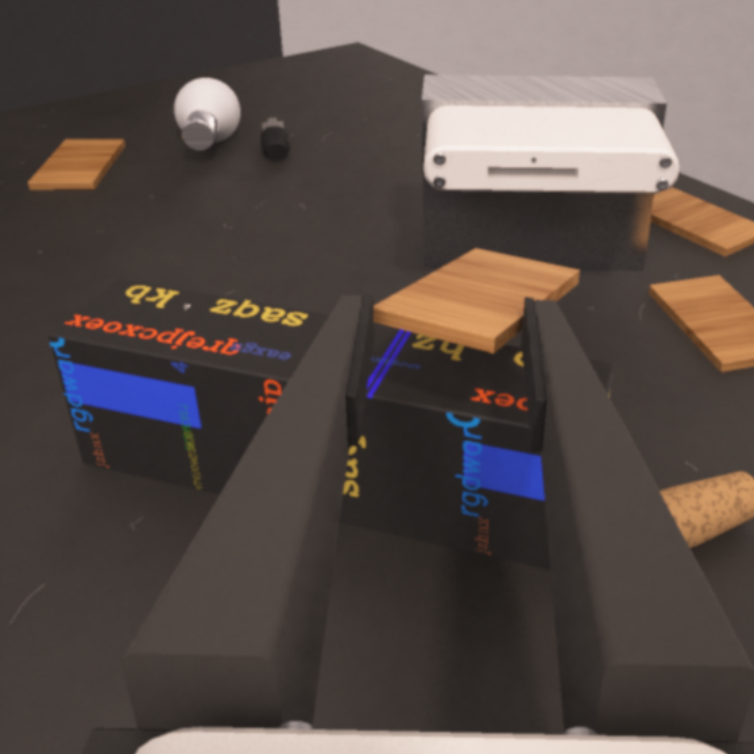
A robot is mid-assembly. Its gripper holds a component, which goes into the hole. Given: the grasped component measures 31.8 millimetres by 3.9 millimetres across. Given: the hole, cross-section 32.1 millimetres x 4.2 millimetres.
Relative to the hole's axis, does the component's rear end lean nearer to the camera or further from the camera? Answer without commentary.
Nearer

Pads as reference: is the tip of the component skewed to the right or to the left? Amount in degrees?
Right, 26 degrees

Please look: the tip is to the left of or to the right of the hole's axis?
Left

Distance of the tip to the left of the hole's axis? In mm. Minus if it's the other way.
+6.3

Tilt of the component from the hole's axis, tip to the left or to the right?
Right

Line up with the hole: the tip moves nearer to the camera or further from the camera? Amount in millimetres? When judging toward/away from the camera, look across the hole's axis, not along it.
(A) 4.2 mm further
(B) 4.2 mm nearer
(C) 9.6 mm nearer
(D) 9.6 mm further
A

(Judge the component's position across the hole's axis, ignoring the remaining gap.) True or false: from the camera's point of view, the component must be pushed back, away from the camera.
True

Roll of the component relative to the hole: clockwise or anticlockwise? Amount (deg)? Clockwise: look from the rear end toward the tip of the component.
Clockwise, 1 degree

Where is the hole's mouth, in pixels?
(533, 172)

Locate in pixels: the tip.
(526, 265)

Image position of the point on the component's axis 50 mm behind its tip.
(446, 318)

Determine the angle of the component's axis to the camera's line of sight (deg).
27 degrees

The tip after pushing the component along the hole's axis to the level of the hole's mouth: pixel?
(513, 164)

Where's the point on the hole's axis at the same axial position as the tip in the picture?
(549, 274)

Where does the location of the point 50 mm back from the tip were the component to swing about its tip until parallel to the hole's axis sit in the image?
(538, 367)
